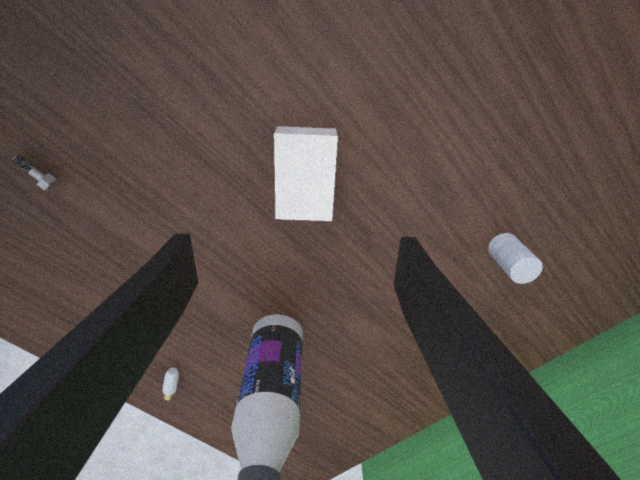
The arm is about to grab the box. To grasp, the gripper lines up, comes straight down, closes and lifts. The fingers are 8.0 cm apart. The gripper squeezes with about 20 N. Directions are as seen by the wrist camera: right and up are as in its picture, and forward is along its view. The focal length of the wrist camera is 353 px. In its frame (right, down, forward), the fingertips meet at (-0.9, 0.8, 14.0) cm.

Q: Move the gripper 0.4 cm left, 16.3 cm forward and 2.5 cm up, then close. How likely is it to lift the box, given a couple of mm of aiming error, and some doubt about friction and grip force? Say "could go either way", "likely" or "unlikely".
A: could go either way
